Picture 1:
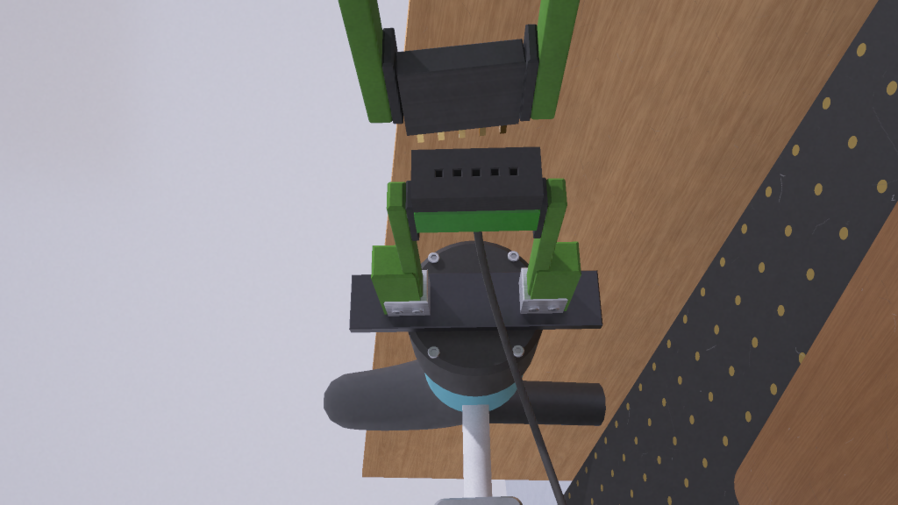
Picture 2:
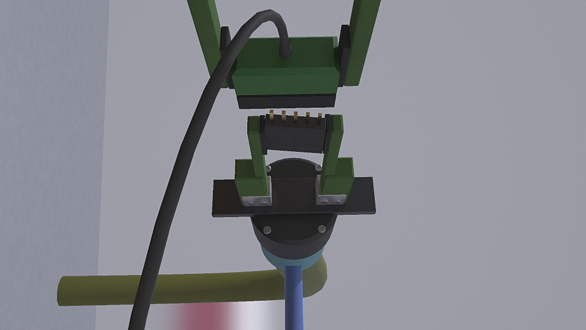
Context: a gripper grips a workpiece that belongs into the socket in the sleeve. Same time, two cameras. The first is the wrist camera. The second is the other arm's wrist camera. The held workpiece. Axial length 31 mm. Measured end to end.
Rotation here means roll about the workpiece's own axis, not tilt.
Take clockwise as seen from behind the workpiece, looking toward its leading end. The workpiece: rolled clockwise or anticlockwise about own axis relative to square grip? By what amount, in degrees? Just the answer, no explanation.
6° anticlockwise
